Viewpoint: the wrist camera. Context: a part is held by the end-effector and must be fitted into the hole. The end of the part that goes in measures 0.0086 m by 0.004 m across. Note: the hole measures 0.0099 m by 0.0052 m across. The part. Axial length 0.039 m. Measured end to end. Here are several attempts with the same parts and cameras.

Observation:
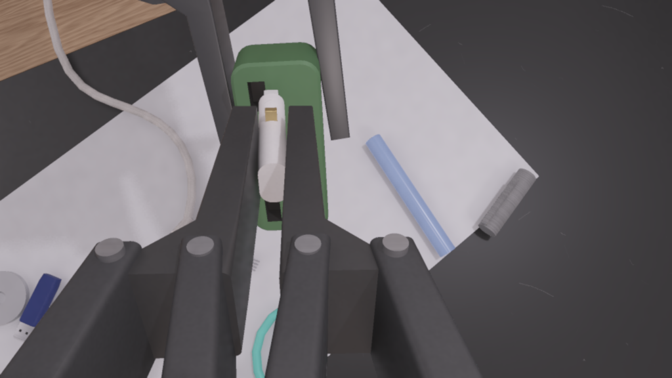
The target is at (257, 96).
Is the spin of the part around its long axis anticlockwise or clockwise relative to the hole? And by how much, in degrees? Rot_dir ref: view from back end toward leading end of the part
Clockwise, 3.2°

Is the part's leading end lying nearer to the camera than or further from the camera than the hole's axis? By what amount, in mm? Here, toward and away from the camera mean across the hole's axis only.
Nearer, 1.1 mm

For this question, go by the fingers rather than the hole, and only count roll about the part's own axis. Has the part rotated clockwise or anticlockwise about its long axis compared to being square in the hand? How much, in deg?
Clockwise, 0.2°

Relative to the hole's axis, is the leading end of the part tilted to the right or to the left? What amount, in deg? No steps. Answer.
Left, 4.6°

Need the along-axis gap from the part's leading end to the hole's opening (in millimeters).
2.4 mm

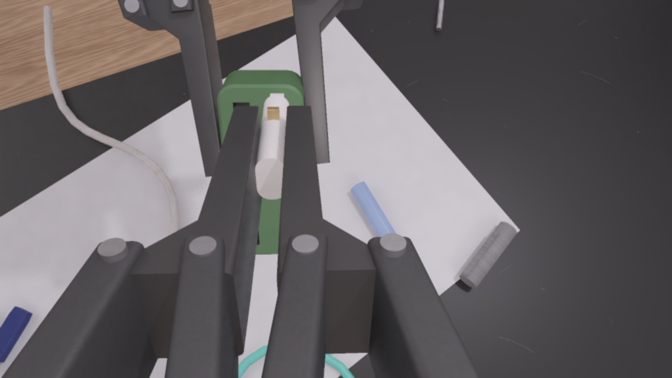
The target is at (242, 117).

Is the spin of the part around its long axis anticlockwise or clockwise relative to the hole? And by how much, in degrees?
0.0°

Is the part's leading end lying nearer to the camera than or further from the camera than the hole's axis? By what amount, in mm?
Nearer, 9.3 mm

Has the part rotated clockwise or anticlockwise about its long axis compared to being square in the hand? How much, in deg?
0.0°

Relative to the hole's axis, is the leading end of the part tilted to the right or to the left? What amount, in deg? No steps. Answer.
Left, 2.6°

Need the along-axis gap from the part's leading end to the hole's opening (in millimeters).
4.5 mm

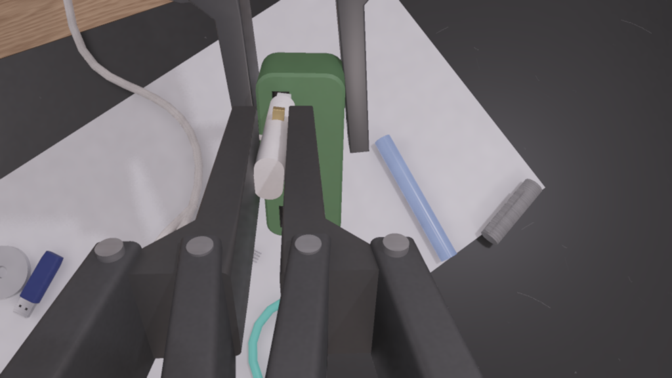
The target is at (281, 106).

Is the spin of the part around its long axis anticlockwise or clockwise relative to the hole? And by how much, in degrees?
Clockwise, 5.8°

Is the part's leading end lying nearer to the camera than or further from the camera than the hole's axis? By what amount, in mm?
Nearer, 1.3 mm

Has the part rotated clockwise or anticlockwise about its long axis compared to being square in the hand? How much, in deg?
Clockwise, 5.8°

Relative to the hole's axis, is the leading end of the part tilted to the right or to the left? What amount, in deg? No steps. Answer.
Right, 1.2°

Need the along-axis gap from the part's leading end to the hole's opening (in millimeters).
0.2 mm

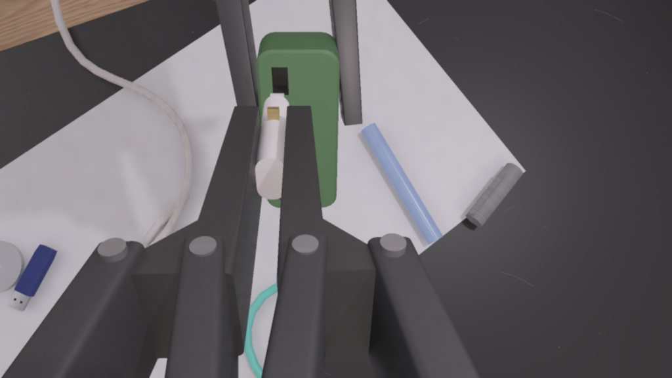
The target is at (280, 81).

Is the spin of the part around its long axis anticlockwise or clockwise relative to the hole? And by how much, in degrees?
0.0°

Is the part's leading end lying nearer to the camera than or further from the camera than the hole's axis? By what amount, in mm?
0.0 mm

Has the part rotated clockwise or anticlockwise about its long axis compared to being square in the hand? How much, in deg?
0.0°

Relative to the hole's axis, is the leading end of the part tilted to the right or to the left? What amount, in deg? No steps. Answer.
0.0°

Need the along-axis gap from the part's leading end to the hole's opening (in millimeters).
15.0 mm

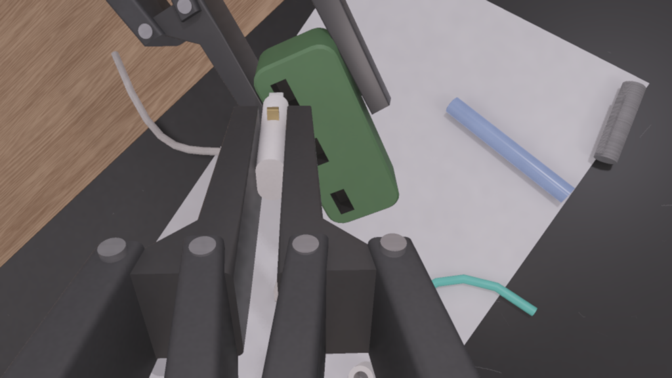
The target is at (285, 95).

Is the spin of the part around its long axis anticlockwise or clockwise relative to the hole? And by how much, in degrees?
Clockwise, 24.6°

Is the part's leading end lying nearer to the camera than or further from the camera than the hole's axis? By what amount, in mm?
Further, 1.8 mm

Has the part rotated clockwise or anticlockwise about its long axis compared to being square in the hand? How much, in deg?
0.0°

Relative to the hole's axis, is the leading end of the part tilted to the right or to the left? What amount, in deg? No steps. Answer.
Left, 1.8°

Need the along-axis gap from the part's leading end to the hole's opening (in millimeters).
1.4 mm

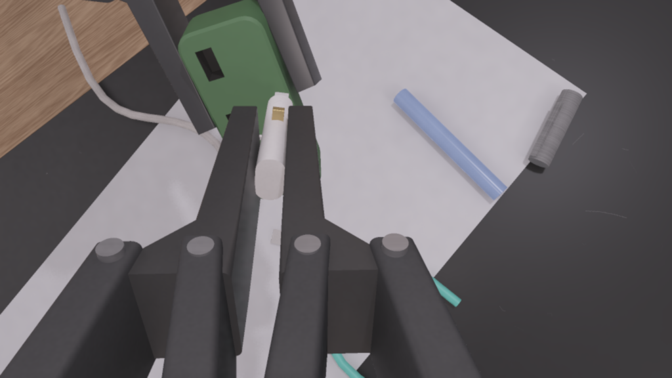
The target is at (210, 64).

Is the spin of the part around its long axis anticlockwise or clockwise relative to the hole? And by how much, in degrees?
Clockwise, 25.0°

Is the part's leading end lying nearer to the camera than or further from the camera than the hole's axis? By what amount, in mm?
Further, 3.2 mm

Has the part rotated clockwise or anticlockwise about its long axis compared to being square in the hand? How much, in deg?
Clockwise, 7.2°

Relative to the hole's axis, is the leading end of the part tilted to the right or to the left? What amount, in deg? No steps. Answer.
Right, 1.6°

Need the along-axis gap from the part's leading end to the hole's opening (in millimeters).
6.5 mm
